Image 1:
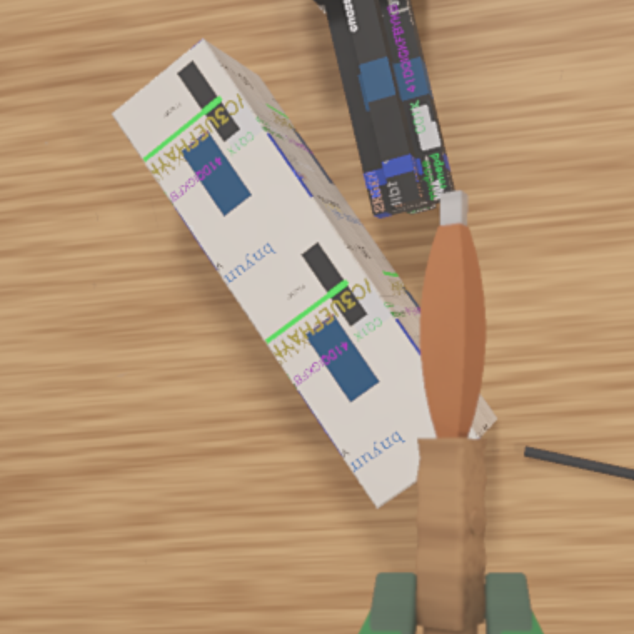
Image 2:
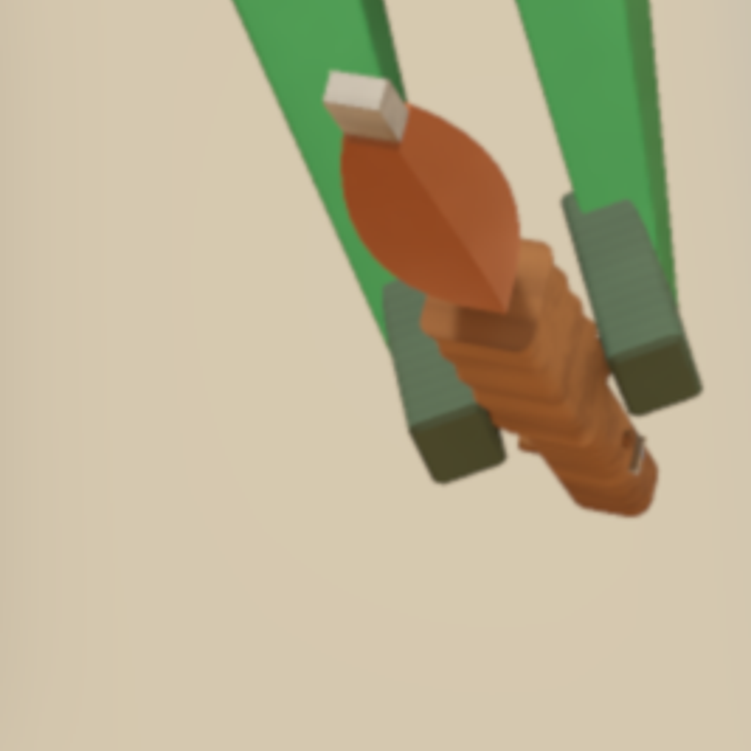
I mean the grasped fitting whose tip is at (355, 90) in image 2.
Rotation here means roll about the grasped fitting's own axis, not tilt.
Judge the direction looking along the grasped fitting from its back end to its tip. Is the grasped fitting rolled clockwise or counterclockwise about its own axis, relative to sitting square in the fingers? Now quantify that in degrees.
Counterclockwise, 31 degrees

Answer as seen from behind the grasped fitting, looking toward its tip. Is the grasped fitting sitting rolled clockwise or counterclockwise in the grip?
Counterclockwise
